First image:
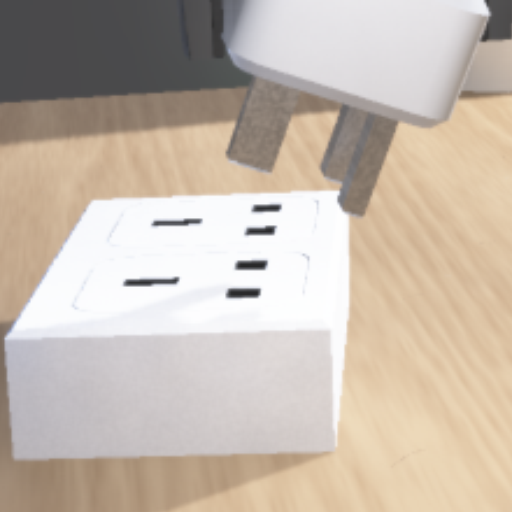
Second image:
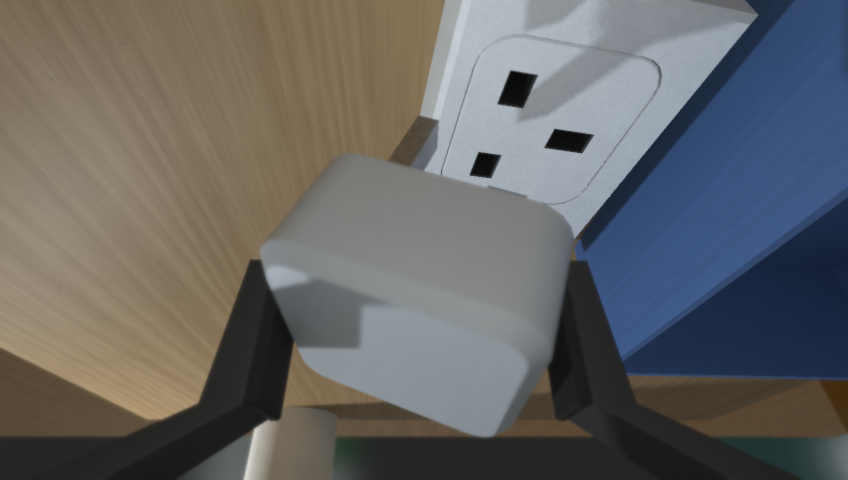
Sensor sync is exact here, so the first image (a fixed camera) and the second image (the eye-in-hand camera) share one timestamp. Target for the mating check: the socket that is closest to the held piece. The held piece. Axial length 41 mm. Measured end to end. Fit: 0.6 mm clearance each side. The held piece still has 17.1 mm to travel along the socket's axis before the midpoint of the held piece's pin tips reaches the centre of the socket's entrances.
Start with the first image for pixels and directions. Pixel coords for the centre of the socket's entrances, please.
(193, 280)
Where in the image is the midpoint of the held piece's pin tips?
(288, 178)
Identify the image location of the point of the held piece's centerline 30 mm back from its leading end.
(348, 11)
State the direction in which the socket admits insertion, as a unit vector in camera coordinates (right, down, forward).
[0.06, 0.94, 0.33]
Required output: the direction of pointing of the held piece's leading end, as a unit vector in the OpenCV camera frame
[-0.31, 0.88, 0.37]
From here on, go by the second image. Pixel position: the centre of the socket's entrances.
(538, 137)
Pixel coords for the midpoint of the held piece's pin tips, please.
(470, 186)
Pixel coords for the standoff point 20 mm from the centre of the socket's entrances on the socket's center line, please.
(555, 203)
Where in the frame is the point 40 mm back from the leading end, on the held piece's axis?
(393, 359)
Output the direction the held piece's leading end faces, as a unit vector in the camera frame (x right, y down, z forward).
[0.35, -0.71, 0.61]
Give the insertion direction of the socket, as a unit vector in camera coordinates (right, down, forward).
[-0.01, -0.81, 0.58]
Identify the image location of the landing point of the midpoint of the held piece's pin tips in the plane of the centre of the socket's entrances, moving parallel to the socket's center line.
(465, 131)
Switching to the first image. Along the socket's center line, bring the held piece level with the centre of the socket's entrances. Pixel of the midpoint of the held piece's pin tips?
(292, 275)
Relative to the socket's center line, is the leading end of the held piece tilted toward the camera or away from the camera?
Away
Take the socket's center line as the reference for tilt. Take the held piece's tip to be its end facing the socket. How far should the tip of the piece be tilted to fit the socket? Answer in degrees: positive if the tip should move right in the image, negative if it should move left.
+22°
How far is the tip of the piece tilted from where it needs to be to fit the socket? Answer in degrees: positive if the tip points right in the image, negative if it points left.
-22°
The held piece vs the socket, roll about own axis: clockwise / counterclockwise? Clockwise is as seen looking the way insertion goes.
Counterclockwise
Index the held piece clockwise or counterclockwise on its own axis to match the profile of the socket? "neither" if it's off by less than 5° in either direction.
Clockwise
